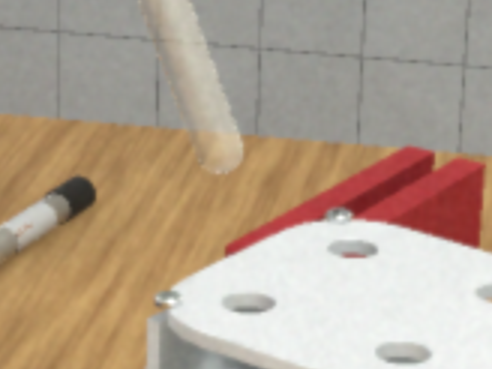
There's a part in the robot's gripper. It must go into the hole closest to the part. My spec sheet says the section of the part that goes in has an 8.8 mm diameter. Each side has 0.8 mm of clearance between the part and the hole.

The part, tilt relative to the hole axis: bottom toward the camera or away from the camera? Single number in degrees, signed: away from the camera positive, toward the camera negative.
-5

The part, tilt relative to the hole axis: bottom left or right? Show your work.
Bottom at [227, 170]
30 mm back along its center line: [170, 18]
If it were straight, that would be at [231, 13]
The difference has a component of 61.1 px left
At about 5.63 px/mm, that's 61.1 / 5.63 = 10.9 mm
Its rear end leans asin(10.9 / 30) = 21° that way, so its bottom points right
Answer: Right

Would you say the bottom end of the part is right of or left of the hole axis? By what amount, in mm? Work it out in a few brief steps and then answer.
Bottom at [227, 170], hole at [248, 301]
Gap along the axis ≈ 27.3 mm
Pushed straight in, it lands at [223, 307]
Its miss has a component of 25.0 px left
Scale that way ≈ 5.36 px/mm
Offset = 25.0 / 5.36 = 4.7 mm
Answer: 4.7 mm left

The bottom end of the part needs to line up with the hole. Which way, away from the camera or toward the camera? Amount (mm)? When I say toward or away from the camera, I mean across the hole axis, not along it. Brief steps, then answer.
Bottom at [227, 170], hole at [248, 301]
Gap along the axis ≈ 27.3 mm
Pushed straight in, it lands at [223, 307]
Its miss has a component of 6.8 px toward the camera
Scale that way ≈ 2.16 px/mm
Offset = 6.8 / 2.16 = 3.1 mm
Answer: 3.1 mm away

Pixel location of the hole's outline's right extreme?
[275, 302]

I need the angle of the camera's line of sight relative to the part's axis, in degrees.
76

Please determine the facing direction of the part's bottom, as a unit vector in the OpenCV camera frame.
[0.31, 0.91, 0.27]

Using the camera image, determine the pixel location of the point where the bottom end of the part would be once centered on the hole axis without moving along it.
[252, 165]
